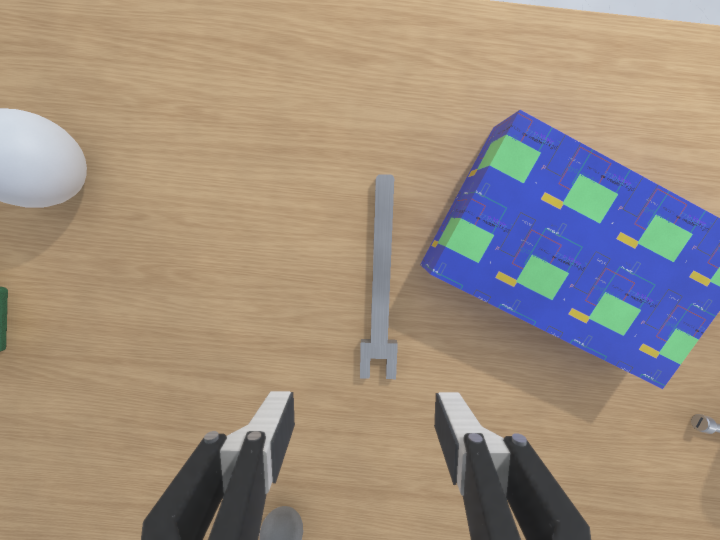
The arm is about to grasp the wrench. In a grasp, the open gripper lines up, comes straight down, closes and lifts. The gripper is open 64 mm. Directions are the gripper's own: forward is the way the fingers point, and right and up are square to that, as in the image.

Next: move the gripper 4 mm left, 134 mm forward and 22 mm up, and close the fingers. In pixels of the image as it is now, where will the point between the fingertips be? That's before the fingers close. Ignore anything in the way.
(359, 291)

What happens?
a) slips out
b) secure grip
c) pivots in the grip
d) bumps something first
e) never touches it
b
